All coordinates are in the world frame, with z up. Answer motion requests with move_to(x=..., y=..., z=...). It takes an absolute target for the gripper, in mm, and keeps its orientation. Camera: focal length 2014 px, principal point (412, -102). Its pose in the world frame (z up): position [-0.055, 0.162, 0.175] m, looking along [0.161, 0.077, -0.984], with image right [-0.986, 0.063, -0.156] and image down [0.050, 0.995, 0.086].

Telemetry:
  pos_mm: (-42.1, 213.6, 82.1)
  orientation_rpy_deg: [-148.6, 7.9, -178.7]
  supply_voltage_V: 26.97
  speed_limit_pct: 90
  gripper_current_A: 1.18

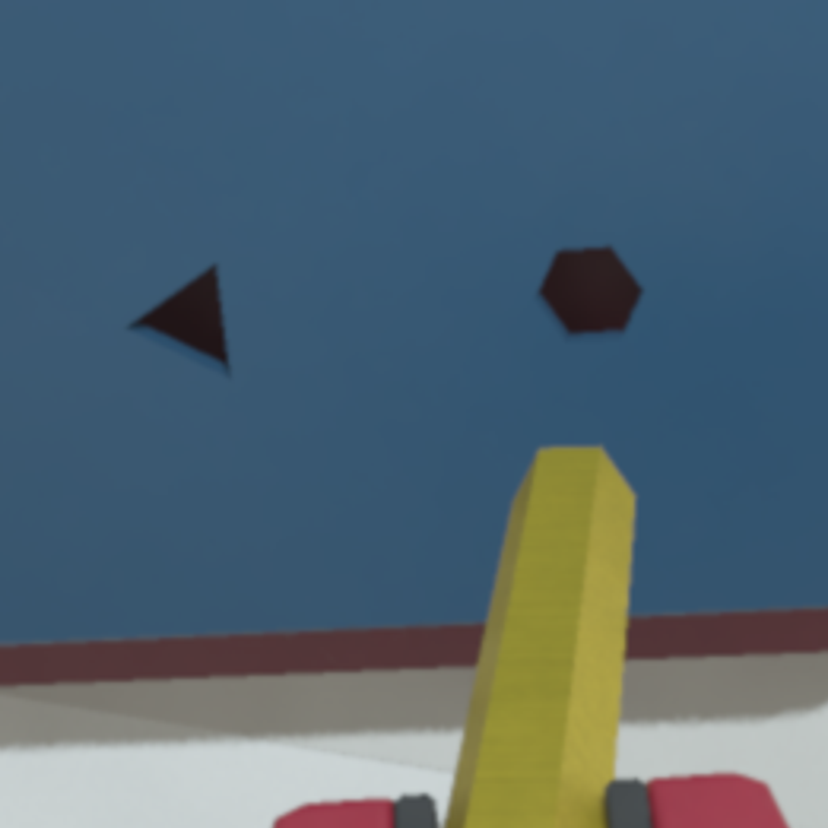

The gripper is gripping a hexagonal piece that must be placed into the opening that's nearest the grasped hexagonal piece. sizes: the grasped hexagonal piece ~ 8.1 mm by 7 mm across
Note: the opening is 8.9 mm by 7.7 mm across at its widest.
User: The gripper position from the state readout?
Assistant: (-42.1, 213.6, 82.1)

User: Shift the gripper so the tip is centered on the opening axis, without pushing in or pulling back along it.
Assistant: move_to(x=-41.3, y=208.2, z=82.1)
